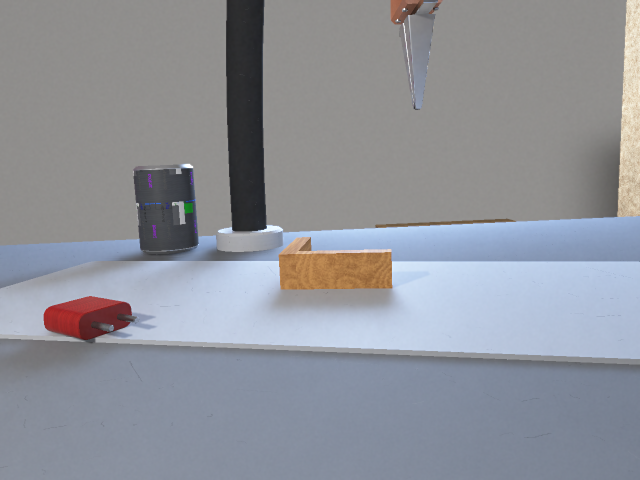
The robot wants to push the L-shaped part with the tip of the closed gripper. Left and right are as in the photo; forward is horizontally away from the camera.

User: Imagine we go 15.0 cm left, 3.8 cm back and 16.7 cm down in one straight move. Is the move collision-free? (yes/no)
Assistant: no
